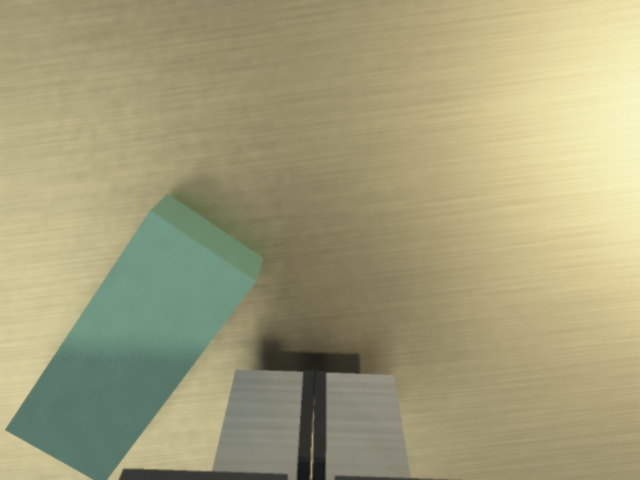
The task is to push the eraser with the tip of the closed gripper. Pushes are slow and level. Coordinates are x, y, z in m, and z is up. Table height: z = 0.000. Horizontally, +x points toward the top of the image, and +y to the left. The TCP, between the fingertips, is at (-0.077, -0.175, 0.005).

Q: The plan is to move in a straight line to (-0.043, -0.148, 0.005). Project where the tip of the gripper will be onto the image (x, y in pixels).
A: (160, 236)

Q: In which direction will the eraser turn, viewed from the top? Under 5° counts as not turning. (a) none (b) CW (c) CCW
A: c

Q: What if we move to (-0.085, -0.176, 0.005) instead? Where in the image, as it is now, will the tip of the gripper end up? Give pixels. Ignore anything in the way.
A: (318, 440)
